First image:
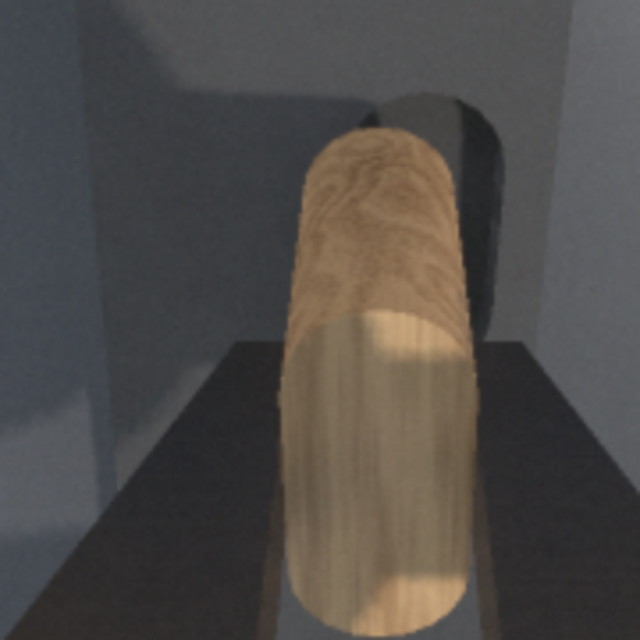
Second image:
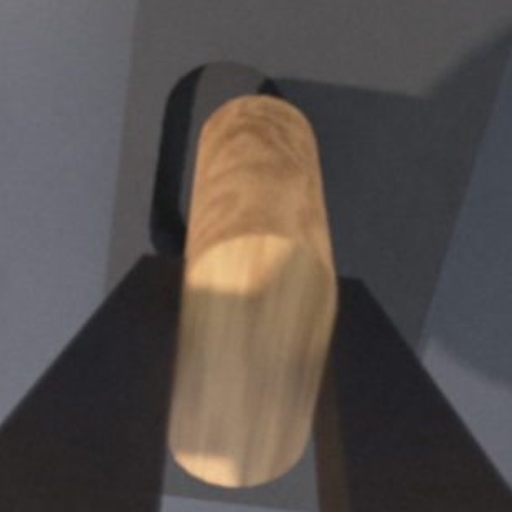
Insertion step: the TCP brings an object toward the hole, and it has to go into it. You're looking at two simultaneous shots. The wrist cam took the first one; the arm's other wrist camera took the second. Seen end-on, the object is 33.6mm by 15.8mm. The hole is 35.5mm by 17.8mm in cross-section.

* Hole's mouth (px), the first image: x=420, y=242
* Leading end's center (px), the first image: x=378, y=274
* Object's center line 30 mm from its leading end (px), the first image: x=378, y=430
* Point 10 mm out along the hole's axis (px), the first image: x=423, y=283
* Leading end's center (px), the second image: x=248, y=208
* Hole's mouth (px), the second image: x=216, y=177
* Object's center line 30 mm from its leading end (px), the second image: x=248, y=328
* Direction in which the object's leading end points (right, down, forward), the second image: [0.00, -0.52, 0.85]
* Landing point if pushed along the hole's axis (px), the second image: x=248, y=182
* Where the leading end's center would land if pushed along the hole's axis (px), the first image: x=378, y=240
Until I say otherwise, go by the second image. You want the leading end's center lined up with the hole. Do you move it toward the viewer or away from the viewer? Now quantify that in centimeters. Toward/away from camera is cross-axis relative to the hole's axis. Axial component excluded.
Toward, 0.07 cm
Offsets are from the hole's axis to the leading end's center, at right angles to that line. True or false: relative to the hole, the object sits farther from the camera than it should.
True
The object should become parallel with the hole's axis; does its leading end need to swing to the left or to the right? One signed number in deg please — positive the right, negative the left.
0.0
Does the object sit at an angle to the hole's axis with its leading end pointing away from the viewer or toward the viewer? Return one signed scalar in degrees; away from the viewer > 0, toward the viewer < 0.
0.0
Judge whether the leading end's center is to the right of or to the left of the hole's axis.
Right
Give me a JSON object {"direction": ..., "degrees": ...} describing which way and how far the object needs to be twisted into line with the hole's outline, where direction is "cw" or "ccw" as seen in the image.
{"direction": "cw", "degrees": 1.9}
